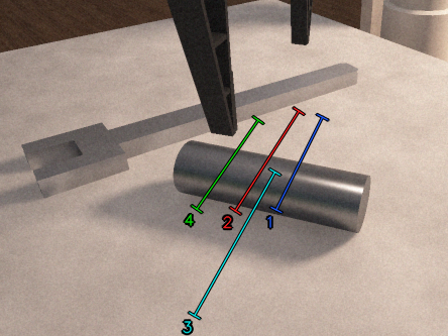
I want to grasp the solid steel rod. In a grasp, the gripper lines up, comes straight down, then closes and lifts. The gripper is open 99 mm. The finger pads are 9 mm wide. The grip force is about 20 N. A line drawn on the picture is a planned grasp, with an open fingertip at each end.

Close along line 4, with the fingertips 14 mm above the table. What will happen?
It swings in the fingers, since they grip too far from its center of mass.
